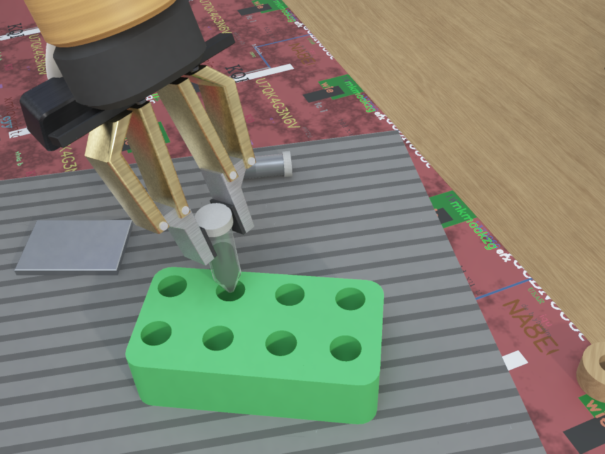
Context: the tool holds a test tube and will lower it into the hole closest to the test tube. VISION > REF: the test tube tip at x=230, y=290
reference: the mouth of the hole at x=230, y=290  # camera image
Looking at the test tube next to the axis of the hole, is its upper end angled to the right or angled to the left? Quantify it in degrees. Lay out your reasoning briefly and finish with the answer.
Bottom at x=230, y=290
50 mm back along its center line: x=217, y=236
If it were straight, that would be at x=222, y=233
The difference has a component of 4.5 px to the left
At about 1.71 px/mm, that's 4.5 / 1.71 = 2.6 mm
Its upper end leans asin(2.6 / 50) = 3° that way, so its bottom points to the right
Answer: 3 deg left

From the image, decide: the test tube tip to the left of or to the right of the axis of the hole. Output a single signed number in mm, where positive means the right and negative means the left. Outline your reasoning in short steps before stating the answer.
Bottom at x=230, y=290, hole at x=230, y=290
Gap along the axis ≈ 0.3 mm
Pushed straight in, it lands at x=230, y=290
Its miss has a component of 0.3 px to the right
Scale that way ≈ 1.58 px/mm
Offset = 0.3 / 1.58 = 0.2 mm
Answer: 0.2

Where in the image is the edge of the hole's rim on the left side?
x=215, y=292

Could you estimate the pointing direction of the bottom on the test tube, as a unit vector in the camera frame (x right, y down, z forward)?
[0.08, 0.70, 0.71]

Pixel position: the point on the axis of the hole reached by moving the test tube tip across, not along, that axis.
x=230, y=289
